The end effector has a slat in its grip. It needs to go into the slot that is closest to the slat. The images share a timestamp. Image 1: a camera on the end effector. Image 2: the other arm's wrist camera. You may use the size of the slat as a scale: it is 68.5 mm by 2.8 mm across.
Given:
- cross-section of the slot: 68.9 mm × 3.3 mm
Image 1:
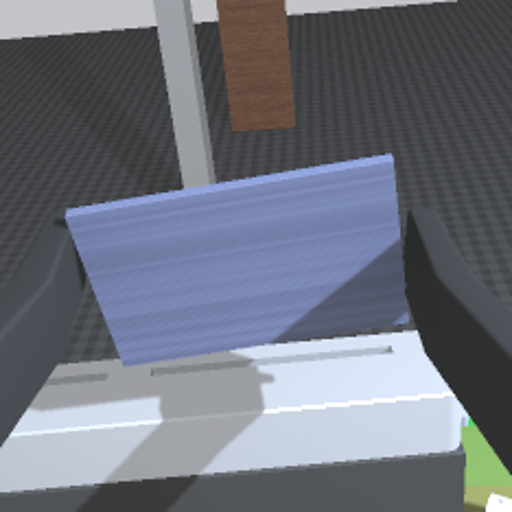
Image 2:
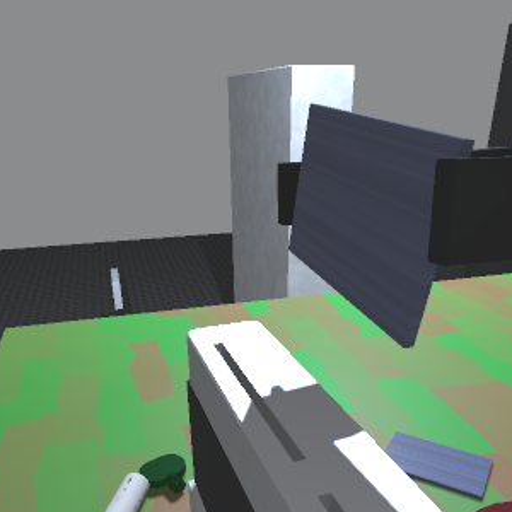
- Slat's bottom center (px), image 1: (264, 341)
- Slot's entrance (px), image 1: (271, 360)
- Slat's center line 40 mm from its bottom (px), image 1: (230, 202)
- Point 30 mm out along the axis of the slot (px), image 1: (260, 271)
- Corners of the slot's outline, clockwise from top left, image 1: (151, 368), (391, 346), (393, 353), (150, 375)
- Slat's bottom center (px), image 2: (339, 289)
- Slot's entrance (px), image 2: (250, 390)
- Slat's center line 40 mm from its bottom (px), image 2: (370, 137)
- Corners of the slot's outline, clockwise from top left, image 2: (213, 344), (222, 342), (306, 459), (293, 462)
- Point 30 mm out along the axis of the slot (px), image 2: (249, 292)
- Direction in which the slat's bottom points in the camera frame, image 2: [-0.11, 0.87, 0.49]
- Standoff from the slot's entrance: 0.027 m
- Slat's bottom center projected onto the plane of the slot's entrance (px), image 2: (333, 374)
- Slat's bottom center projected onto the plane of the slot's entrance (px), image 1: (274, 426)

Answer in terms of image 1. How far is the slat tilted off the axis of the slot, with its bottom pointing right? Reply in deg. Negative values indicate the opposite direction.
+5.1

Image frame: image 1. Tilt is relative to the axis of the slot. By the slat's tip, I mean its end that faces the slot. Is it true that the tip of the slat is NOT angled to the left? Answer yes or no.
yes

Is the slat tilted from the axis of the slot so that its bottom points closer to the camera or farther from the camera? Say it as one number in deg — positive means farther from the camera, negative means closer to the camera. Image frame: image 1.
+5.5

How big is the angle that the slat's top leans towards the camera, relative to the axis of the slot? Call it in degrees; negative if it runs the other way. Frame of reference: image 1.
+5.5

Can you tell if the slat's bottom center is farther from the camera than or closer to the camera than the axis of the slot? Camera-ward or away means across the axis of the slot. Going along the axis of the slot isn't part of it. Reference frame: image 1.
Closer

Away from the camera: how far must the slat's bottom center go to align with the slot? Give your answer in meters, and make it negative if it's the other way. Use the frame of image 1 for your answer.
+0.027

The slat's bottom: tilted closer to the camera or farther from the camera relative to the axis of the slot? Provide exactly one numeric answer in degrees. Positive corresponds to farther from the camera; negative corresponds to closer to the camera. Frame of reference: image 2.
+2.1
